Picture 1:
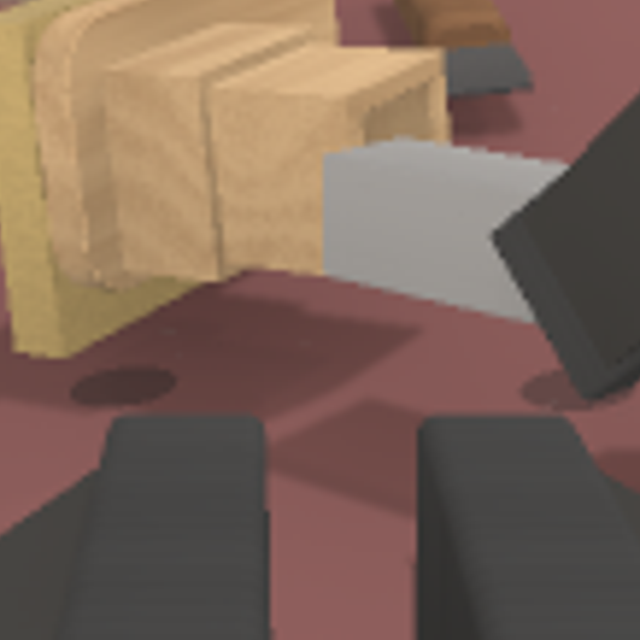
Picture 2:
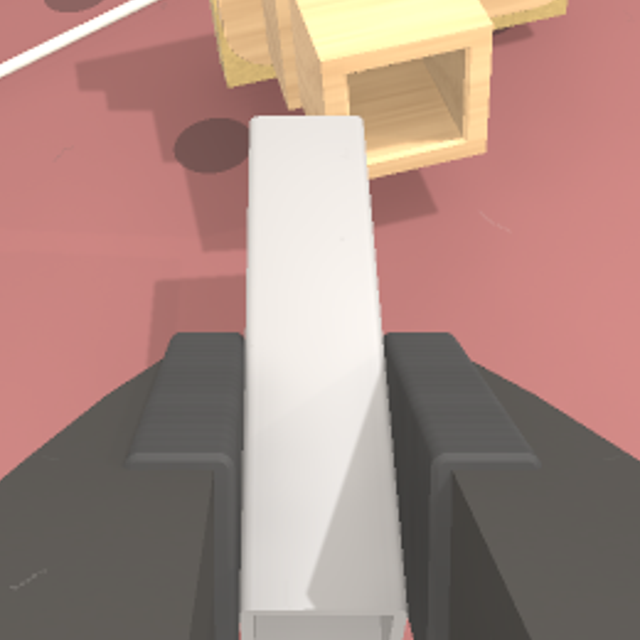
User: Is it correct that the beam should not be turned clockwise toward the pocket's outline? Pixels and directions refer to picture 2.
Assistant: Yes
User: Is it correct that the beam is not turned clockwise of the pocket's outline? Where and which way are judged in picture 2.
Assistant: No
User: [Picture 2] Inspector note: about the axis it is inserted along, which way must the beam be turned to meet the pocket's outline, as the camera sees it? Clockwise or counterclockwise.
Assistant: counterclockwise
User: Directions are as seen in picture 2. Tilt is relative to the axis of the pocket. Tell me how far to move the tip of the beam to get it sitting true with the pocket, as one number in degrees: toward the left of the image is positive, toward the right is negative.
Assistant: 11.7°
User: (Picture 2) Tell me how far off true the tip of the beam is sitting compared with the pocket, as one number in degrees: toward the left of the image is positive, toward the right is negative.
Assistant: -11.7°
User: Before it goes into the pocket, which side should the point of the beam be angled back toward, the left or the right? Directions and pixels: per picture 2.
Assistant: It should be angled back toward the left.
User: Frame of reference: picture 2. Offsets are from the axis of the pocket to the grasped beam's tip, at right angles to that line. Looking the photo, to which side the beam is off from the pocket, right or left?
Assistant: Left
